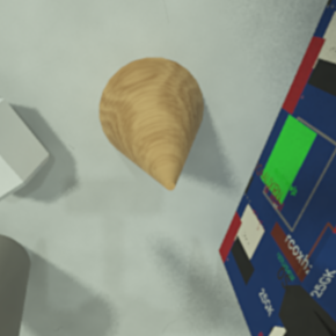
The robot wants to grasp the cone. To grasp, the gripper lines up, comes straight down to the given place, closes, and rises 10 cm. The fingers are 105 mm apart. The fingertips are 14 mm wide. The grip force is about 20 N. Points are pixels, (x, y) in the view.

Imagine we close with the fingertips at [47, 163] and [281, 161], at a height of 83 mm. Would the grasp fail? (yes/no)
no
